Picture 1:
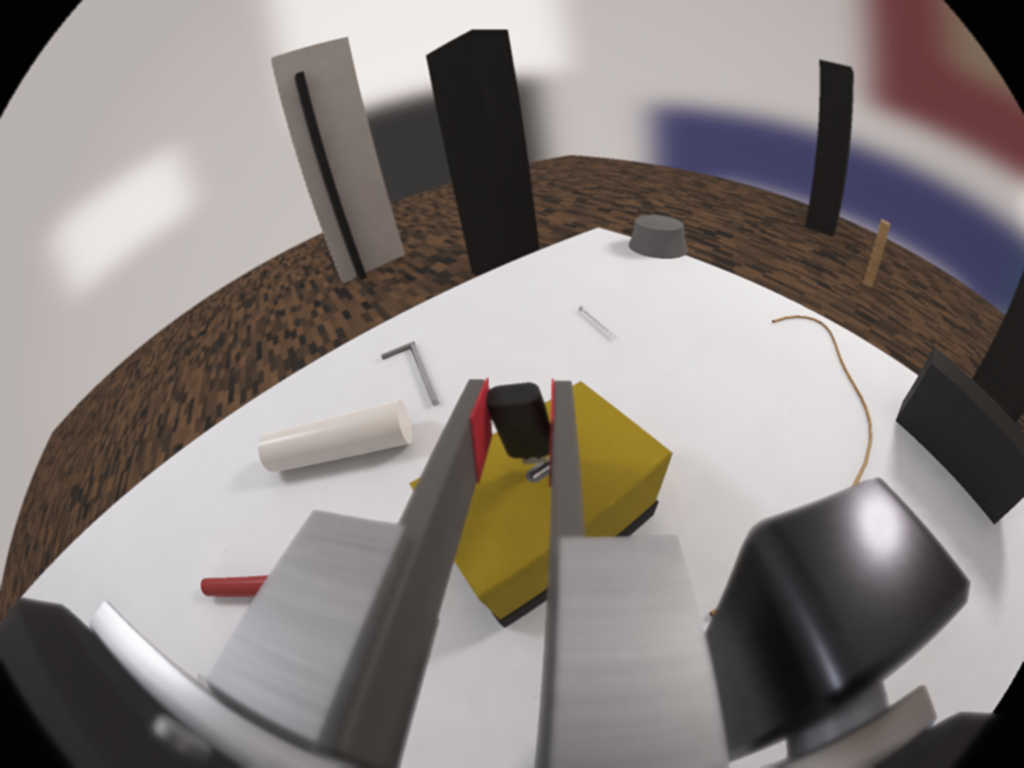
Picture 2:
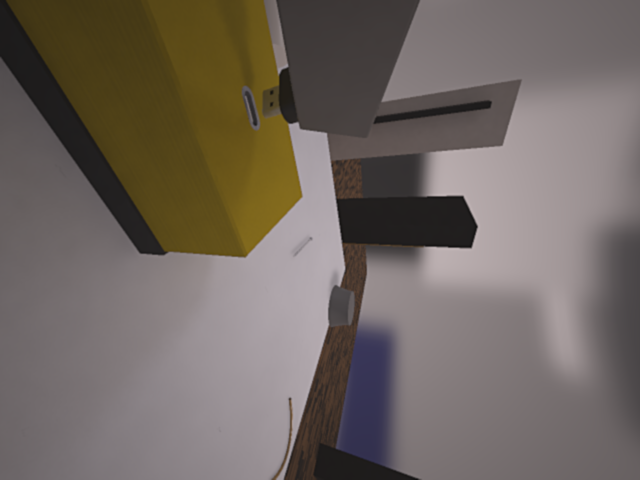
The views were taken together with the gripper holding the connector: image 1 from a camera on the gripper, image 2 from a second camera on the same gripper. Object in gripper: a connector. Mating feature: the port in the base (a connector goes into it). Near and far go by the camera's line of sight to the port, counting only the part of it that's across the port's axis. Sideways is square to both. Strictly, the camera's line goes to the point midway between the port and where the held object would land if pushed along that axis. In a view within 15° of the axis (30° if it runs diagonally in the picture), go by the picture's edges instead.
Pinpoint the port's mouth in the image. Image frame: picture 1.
x=541, y=470
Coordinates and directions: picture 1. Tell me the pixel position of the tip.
x=534, y=460
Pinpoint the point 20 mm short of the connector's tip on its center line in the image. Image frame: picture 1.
x=521, y=420
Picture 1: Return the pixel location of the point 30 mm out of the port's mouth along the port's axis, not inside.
x=532, y=404
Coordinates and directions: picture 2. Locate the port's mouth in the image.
x=251, y=109
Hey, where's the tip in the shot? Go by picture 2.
x=264, y=104
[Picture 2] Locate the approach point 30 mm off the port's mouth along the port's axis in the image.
x=354, y=89
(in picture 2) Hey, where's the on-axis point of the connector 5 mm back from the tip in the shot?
x=279, y=99
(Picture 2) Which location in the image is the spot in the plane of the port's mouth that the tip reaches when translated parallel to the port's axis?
x=255, y=106
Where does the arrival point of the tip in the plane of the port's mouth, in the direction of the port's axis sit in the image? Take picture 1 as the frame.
x=535, y=466
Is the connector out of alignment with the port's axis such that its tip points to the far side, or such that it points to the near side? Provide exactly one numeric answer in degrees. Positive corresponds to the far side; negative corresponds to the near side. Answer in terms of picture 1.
1
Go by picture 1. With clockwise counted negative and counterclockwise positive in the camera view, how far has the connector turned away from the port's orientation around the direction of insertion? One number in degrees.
-39°
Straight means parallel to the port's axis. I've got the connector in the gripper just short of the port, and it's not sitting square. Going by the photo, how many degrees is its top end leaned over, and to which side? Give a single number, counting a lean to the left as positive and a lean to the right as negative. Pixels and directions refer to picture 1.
5°
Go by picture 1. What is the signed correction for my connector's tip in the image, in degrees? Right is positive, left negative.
-5°
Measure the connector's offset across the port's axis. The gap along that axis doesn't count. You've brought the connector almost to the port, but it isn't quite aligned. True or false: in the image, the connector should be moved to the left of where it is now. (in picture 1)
False
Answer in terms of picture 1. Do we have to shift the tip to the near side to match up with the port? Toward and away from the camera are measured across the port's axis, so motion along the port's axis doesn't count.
yes
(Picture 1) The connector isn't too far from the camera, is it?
Yes, it is.
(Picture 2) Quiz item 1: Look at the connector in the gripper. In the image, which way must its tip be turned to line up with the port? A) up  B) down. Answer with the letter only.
A
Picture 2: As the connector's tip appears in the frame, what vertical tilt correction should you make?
Tip tilted up
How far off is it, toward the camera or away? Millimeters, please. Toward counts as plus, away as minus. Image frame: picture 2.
-2 mm
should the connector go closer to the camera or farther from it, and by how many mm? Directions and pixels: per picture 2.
closer to the camera, 2 mm
